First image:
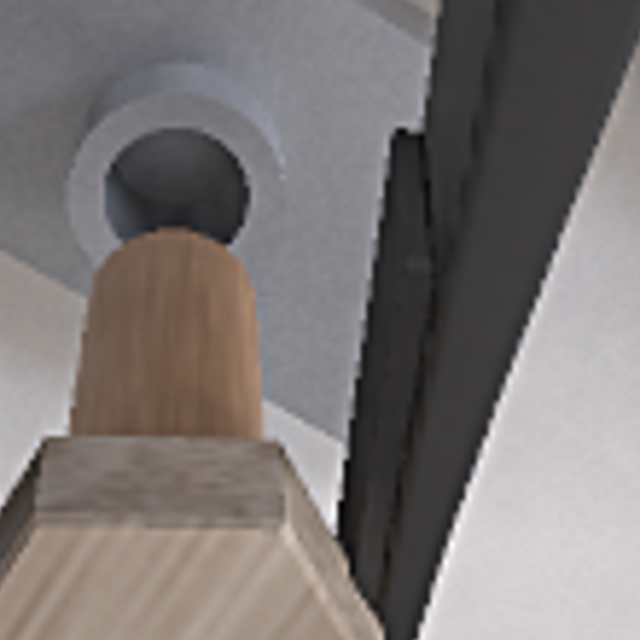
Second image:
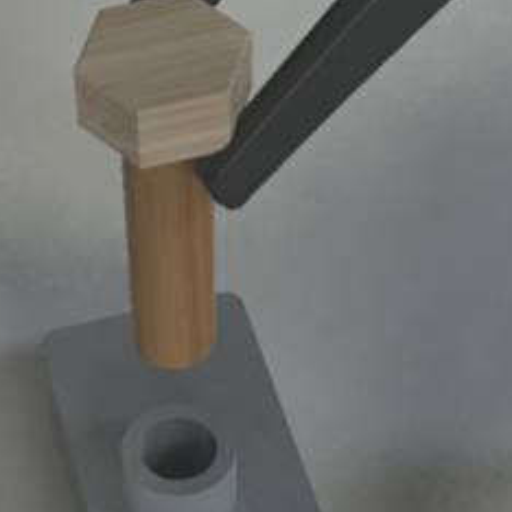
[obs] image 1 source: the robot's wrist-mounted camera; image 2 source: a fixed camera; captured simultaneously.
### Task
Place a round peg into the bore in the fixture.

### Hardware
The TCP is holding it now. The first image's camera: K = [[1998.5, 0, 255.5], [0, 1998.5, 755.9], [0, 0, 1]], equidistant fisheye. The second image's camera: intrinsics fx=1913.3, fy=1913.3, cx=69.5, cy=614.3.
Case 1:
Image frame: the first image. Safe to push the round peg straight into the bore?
Yes. It's lined up and straight, so push it straight in.
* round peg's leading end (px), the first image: x=172, y=309
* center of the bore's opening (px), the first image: x=176, y=197
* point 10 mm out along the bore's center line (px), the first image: x=174, y=230
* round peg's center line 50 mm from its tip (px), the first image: x=159, y=615
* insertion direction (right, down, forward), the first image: [-0.02, -0.55, 0.84]
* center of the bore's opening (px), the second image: x=178, y=448
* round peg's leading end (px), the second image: x=174, y=337
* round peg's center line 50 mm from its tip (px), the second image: x=165, y=104
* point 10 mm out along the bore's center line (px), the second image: x=177, y=413
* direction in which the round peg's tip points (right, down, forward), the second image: [0.07, 0.53, 0.85]
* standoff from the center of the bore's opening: 30 mm
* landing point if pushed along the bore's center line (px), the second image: x=178, y=449
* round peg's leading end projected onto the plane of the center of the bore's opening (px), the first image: x=176, y=197
